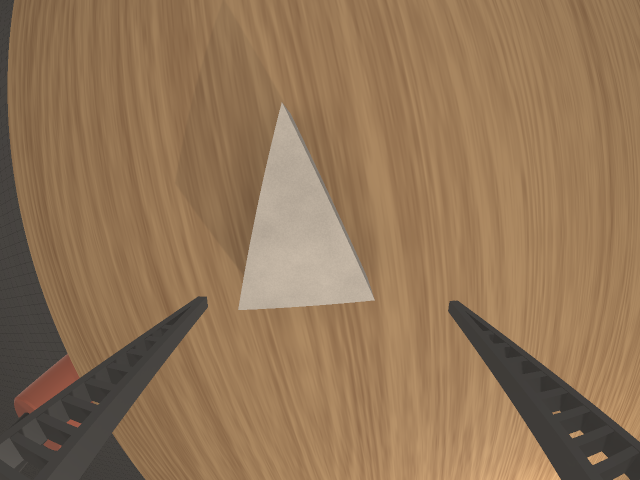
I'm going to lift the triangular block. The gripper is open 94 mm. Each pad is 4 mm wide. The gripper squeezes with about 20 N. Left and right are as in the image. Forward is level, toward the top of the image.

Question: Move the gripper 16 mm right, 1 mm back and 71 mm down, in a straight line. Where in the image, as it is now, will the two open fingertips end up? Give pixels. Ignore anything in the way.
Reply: [276, 256] and [432, 258]

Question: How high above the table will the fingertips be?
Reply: 14 mm

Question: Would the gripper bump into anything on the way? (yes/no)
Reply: yes

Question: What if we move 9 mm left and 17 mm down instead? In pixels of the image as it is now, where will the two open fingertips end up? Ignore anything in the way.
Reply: [202, 285] and [416, 290]

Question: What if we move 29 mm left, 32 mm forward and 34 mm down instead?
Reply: [172, 210] and [369, 210]

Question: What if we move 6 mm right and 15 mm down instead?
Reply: [232, 288] and [449, 291]

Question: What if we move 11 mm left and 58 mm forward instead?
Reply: [169, 150] and [432, 149]

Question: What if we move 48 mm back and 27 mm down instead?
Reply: [237, 364] and [417, 368]

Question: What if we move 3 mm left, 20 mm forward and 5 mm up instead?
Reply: [189, 255] and [452, 259]

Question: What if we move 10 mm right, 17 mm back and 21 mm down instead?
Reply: [248, 317] and [449, 319]

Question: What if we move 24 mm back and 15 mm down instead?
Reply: [225, 336] and [430, 340]
